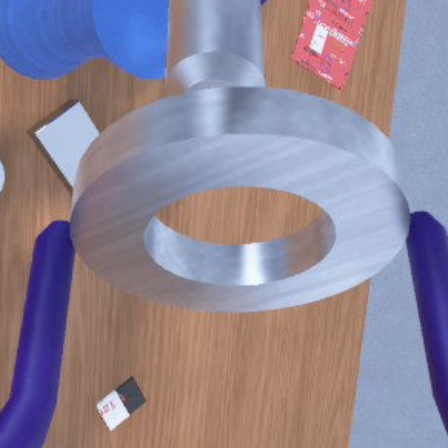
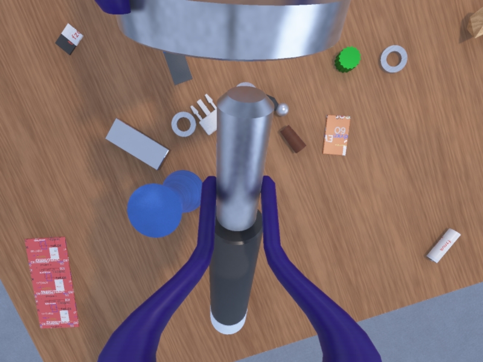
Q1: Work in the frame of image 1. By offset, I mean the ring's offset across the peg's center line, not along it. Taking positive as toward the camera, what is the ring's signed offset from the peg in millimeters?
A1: -2 mm
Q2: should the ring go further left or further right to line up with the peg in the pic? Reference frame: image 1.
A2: further left
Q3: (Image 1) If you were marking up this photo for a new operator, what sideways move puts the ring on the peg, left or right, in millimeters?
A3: Left, 2 mm
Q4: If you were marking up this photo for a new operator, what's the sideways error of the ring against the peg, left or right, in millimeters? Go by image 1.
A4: Right, 2 mm
